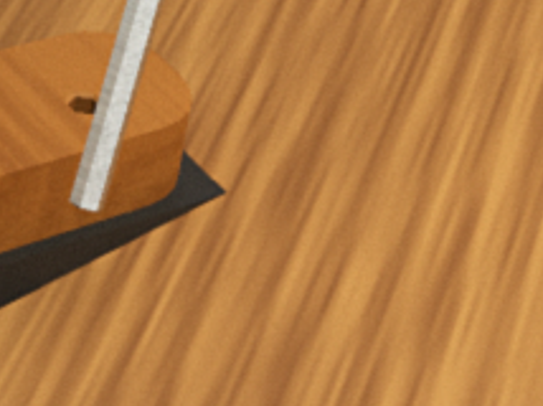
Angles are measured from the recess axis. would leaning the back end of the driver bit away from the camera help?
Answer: no
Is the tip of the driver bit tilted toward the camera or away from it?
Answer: toward
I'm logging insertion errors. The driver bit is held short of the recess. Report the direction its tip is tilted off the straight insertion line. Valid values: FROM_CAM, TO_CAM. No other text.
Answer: TO_CAM
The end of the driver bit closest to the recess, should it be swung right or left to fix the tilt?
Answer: It should be swung right.
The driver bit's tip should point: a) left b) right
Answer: b
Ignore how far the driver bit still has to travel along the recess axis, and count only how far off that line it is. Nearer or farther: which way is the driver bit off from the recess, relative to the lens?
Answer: Nearer
